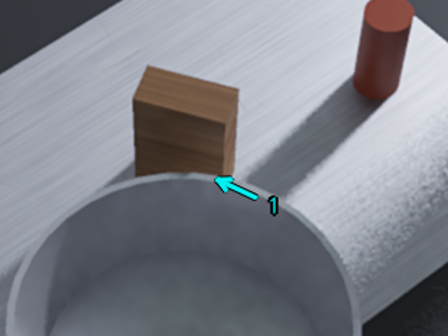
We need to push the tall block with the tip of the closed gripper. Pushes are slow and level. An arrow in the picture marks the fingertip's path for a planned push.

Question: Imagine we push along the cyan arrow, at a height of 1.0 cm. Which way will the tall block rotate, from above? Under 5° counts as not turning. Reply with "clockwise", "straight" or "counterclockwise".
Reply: straight
